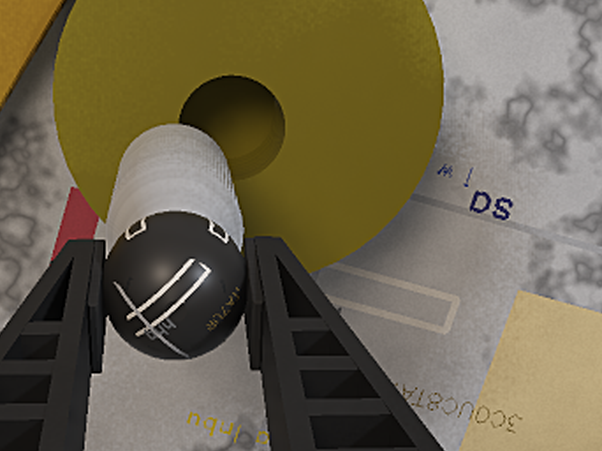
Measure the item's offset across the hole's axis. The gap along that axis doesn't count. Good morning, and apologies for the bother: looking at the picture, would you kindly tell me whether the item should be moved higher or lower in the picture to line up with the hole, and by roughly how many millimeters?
Higher, by 6.9 mm

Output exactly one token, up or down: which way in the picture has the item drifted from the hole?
down

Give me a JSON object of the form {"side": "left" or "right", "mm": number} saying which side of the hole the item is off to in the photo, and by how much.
{"side": "left", "mm": 15.2}

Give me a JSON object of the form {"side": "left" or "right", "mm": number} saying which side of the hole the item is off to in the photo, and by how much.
{"side": "left", "mm": 15.2}

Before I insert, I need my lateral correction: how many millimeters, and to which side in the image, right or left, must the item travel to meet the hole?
15.2 mm, right
